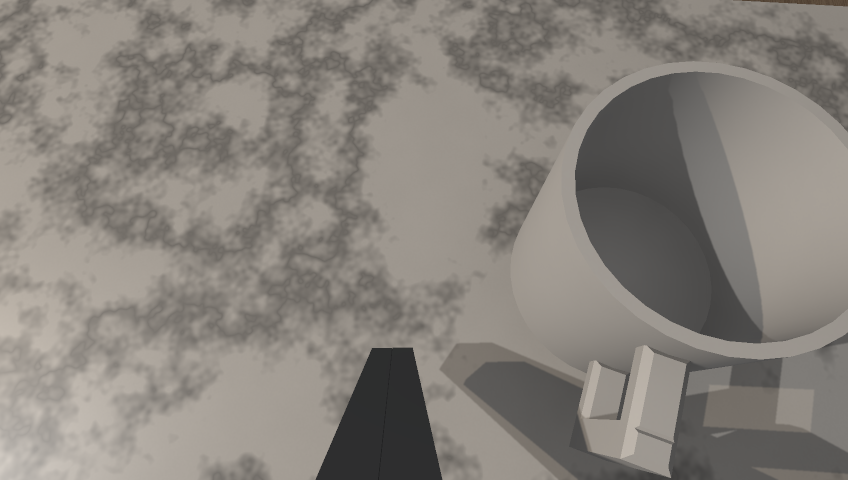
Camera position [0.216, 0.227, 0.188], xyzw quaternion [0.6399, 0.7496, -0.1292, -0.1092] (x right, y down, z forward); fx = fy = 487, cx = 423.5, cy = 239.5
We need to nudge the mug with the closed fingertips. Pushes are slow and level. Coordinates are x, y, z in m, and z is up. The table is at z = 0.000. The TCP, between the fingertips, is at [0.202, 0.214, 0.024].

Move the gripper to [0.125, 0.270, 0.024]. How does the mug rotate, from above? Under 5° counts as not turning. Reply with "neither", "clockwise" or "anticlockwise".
clockwise
